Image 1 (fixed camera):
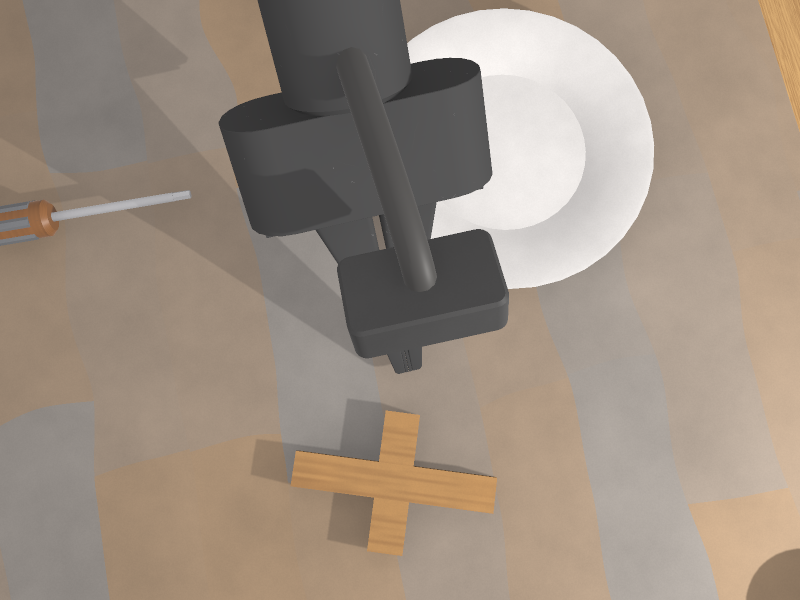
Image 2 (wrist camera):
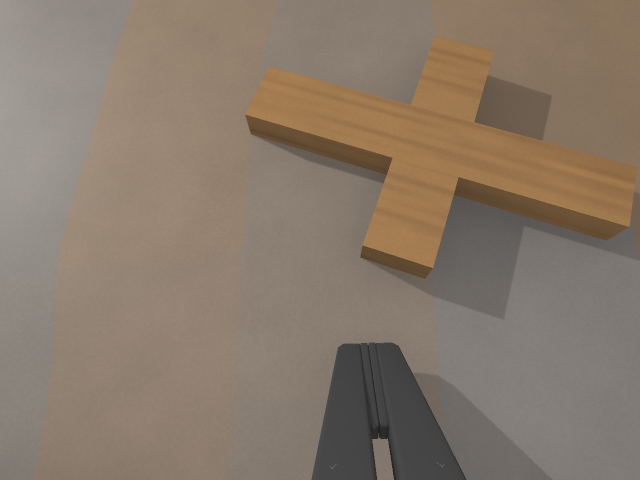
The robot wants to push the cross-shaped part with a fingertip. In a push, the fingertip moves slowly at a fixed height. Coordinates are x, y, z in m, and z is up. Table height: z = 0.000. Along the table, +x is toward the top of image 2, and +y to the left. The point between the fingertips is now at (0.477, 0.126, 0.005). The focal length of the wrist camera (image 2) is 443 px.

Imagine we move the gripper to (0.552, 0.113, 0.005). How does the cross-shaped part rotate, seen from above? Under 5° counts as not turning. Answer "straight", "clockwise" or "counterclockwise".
clockwise

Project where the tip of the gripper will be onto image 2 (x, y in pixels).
(400, 112)
